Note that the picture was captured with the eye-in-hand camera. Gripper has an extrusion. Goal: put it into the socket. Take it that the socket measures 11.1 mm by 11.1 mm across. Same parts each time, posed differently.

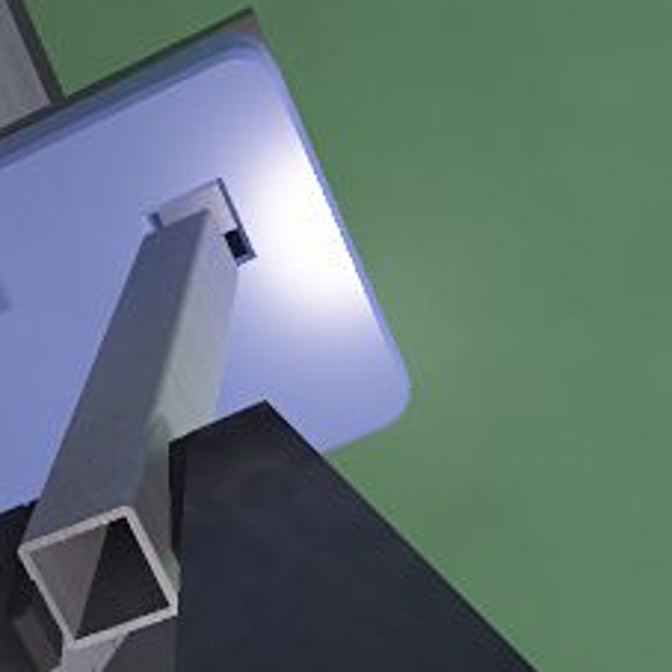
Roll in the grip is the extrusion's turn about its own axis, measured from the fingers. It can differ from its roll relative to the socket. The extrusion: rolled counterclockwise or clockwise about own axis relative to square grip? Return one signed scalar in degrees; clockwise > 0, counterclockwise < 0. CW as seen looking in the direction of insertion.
0
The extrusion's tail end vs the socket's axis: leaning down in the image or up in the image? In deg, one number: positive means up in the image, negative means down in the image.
-2
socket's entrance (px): [197, 236]

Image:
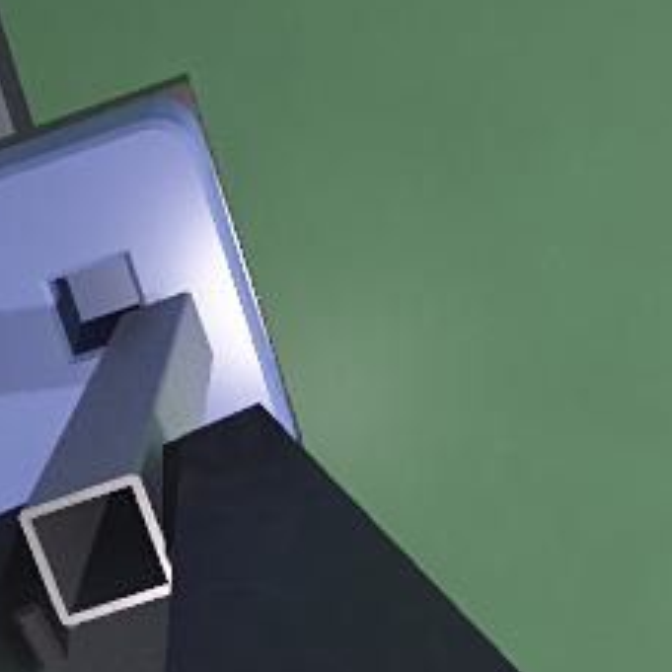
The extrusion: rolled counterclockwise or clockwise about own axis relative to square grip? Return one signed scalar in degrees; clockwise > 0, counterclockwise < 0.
4
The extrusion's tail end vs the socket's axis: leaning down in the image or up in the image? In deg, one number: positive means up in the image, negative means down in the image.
5
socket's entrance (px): [98, 308]

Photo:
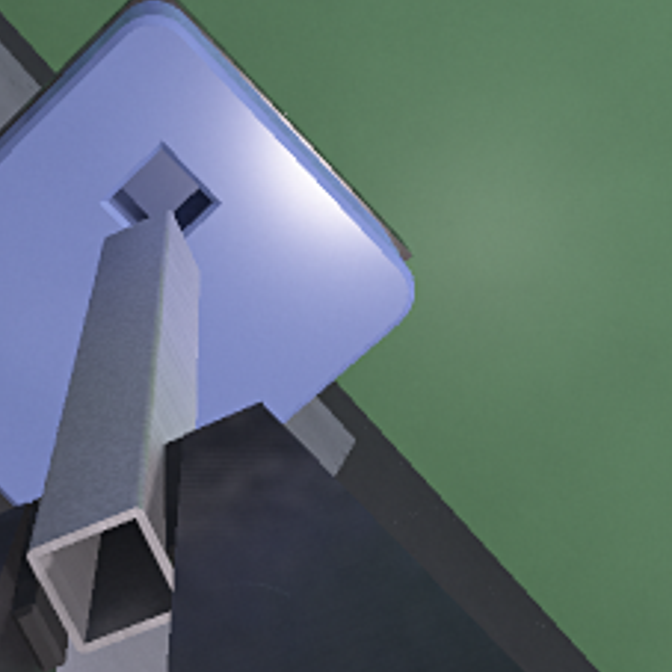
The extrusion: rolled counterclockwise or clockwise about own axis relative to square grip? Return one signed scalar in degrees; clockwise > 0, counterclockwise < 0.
0
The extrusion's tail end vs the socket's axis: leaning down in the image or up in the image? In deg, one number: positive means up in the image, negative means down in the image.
-2
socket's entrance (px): [160, 202]

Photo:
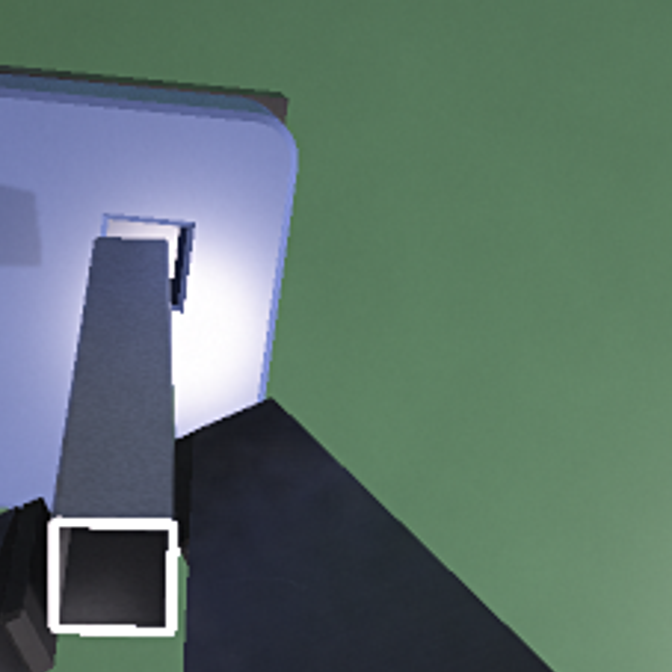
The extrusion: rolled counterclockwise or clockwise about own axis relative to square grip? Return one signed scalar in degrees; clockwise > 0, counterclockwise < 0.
26
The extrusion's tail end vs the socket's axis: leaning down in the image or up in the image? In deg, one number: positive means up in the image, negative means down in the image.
-3
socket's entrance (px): [143, 263]

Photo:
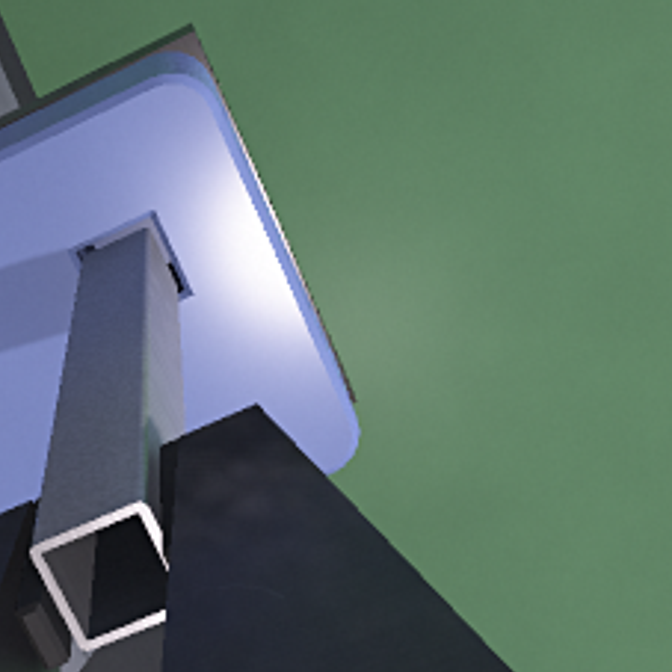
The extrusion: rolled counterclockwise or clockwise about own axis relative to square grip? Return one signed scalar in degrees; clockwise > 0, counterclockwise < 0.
0
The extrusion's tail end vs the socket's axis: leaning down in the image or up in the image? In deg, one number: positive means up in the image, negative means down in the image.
0
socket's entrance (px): [130, 272]

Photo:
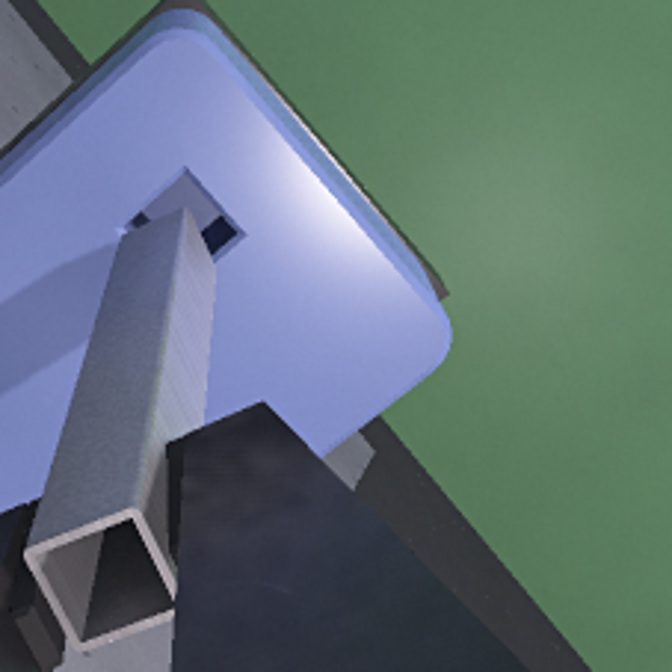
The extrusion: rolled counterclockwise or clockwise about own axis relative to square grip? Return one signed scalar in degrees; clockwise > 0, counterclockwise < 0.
0
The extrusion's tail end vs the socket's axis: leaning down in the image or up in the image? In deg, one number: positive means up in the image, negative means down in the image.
-1
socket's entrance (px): [180, 231]
